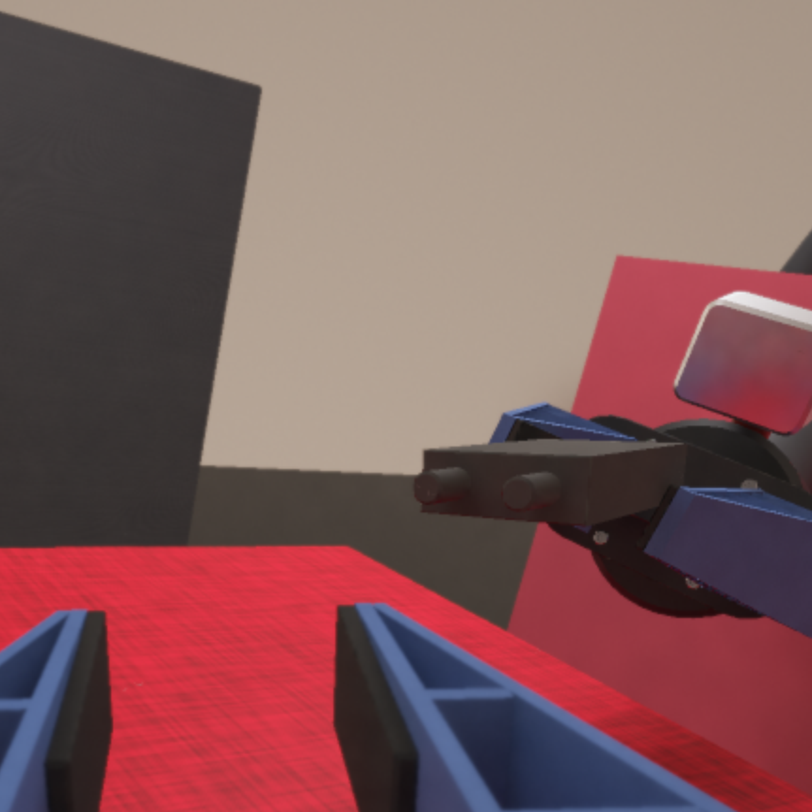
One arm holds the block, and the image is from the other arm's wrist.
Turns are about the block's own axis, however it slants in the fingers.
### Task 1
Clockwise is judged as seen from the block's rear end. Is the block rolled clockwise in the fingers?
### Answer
yes
